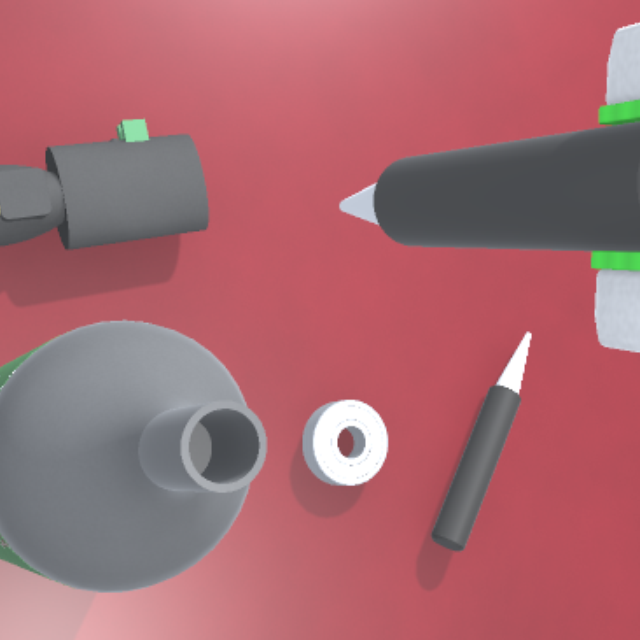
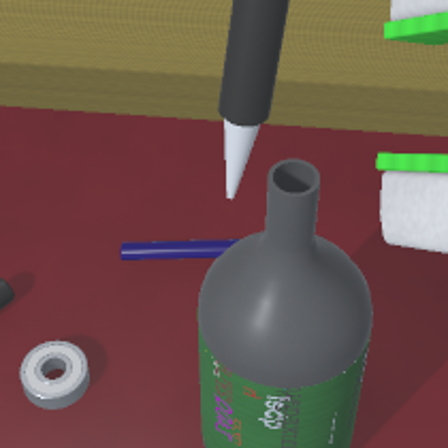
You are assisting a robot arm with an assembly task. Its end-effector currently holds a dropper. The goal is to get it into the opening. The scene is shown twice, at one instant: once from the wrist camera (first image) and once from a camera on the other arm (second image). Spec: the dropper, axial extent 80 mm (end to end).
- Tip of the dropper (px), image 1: (344, 205)
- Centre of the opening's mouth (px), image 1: (224, 446)
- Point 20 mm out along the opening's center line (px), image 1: (272, 442)
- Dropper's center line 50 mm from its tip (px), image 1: (515, 195)
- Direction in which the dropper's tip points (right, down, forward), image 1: [-0.43, -0.02, 0.90]
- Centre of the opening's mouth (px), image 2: (294, 177)
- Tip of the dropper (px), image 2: (230, 196)
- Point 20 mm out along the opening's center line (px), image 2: (297, 125)
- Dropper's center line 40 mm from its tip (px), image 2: (253, 51)
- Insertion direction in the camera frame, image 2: [0.01, 0.70, 0.71]
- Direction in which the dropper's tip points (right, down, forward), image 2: [-0.11, 0.81, 0.57]
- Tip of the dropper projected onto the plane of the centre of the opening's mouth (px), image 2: (230, 265)
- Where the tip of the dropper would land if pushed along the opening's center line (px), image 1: (277, 239)
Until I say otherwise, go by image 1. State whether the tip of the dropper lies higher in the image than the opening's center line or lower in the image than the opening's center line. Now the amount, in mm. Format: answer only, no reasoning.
Higher, 31 mm
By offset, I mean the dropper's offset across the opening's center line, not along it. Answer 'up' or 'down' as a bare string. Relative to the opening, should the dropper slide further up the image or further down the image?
down
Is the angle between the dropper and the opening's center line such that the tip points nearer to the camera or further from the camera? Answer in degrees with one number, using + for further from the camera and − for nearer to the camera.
8
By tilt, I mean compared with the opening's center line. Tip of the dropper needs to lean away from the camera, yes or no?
No
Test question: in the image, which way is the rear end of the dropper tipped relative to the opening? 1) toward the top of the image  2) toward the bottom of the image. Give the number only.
2
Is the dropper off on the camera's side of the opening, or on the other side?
the other side
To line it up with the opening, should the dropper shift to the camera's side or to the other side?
the camera's side
